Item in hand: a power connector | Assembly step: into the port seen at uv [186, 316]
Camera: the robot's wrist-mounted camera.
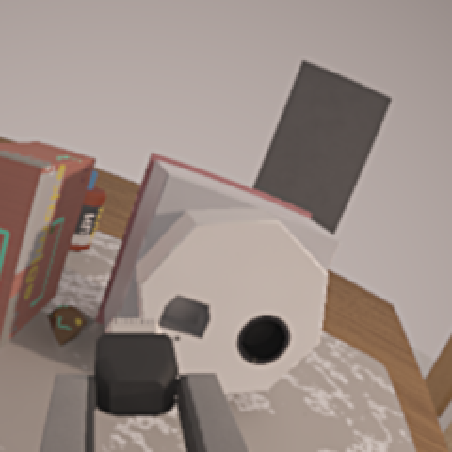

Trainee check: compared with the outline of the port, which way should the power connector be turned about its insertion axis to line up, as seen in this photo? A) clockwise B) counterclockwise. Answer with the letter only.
A

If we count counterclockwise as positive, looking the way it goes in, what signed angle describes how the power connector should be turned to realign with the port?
-17.0°

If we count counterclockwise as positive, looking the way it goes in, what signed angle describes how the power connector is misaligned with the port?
17.0°

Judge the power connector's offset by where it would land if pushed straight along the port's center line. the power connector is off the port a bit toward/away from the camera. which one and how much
toward, 15.1 mm

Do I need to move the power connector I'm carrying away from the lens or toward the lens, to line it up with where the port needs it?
I need to move it away from the lens.

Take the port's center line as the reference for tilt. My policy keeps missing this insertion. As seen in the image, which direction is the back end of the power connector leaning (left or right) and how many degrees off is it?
Left, 1.9 degrees

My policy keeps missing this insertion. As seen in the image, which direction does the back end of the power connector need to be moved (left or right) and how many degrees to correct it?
Right, 1.9 degrees

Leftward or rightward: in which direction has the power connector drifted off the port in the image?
Leftward

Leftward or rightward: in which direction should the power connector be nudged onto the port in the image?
Rightward

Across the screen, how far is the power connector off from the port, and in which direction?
19.3 mm to the left
